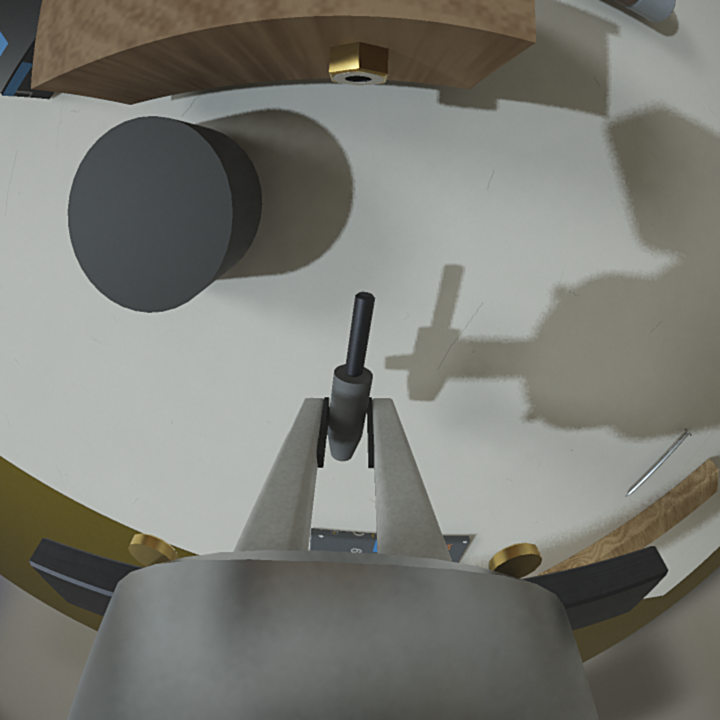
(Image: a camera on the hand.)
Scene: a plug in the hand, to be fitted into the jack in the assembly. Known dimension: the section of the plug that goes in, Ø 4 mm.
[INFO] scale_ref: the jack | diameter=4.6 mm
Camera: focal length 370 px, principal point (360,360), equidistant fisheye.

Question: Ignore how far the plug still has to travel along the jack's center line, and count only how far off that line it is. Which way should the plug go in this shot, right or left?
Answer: It should go left.
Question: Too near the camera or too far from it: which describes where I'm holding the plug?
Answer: Too far from it.
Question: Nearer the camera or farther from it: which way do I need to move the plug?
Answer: Nearer the camera.
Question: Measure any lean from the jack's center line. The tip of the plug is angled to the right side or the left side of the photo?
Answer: It is angled to the right side.
